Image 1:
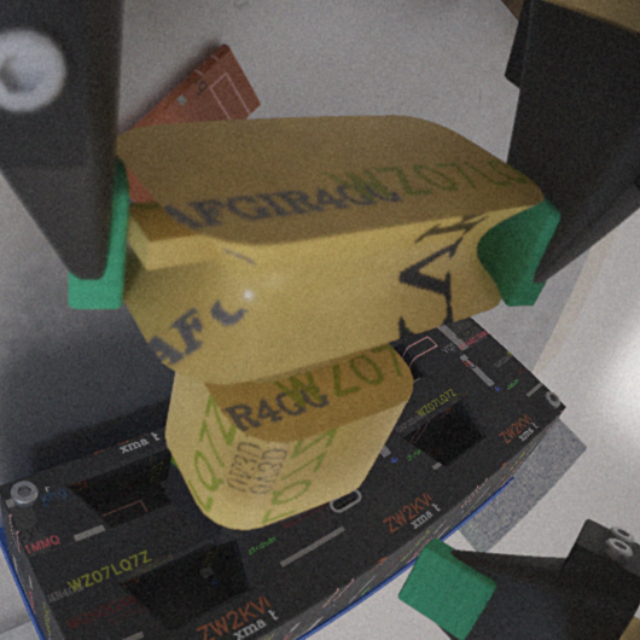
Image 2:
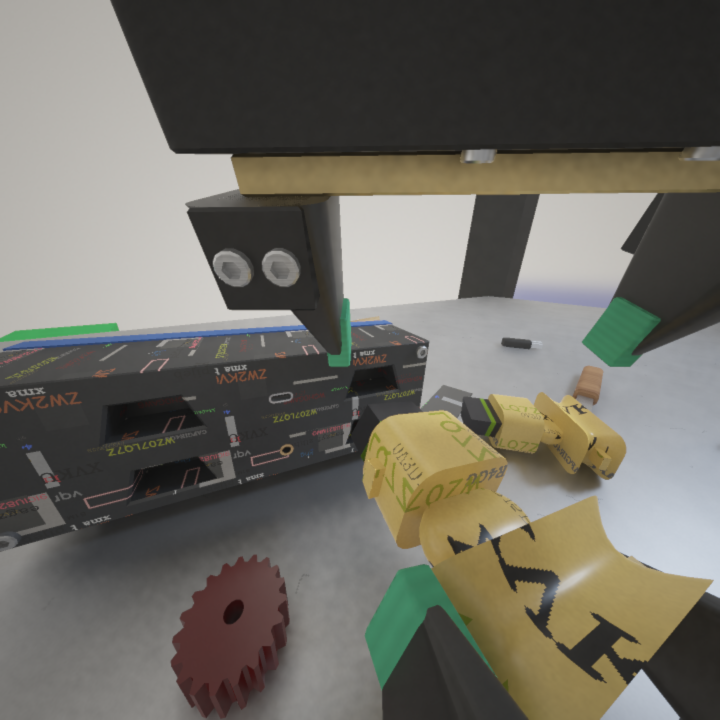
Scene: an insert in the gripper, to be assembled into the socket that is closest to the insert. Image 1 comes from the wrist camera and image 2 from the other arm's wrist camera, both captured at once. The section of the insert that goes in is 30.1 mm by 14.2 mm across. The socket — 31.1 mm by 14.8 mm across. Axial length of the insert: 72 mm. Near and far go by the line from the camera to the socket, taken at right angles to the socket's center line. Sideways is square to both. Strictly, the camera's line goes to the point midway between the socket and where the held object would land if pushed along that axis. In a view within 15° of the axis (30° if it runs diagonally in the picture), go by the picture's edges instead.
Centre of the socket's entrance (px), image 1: (196, 580)
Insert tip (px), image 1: (246, 503)
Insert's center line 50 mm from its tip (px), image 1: (317, 304)
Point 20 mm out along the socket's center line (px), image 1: (213, 542)
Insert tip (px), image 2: (386, 416)
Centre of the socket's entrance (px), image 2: (374, 381)
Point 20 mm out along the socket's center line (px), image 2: (394, 400)
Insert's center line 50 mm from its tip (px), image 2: (485, 541)
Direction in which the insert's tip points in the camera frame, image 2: [-0.37, -0.38, 0.85]
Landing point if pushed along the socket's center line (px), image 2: (360, 387)
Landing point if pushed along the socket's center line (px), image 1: (219, 560)
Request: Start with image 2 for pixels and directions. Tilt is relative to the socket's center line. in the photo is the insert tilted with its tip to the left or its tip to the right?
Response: right
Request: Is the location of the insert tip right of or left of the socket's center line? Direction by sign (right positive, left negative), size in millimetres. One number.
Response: -7.1
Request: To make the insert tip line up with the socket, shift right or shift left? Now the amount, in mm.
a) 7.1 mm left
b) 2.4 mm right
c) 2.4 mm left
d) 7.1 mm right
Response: d
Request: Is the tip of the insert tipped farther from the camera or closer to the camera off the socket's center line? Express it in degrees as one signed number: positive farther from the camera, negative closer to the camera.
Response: -1
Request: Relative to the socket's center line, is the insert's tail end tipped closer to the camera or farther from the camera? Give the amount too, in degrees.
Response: Farther, 1 degree
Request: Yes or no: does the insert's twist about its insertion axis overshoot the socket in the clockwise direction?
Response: Yes
